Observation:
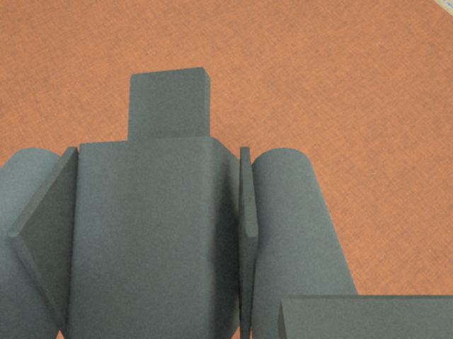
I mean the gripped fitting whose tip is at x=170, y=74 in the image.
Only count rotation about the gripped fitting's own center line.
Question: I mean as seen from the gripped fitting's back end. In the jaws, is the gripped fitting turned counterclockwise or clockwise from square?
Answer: counterclockwise
